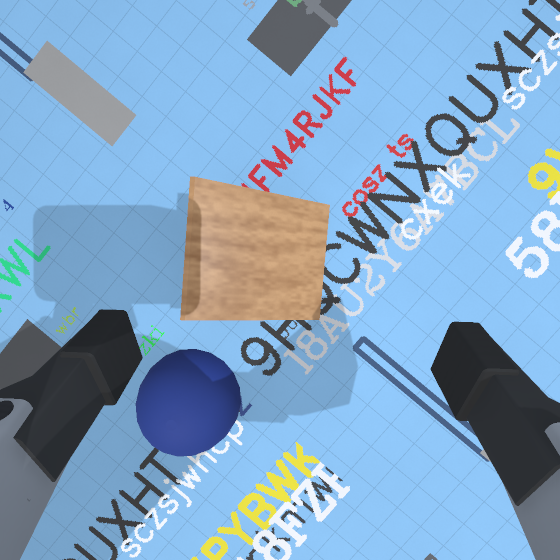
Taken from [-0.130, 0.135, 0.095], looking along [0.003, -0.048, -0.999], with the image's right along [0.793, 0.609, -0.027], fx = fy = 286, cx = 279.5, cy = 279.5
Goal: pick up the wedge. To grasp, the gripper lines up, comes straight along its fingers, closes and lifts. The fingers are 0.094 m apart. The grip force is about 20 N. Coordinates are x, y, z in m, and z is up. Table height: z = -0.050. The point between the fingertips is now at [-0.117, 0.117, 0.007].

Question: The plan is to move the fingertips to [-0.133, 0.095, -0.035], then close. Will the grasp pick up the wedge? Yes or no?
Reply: No

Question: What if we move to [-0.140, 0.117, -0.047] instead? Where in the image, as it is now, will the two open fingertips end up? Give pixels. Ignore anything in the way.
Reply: [156, 282] and [344, 288]
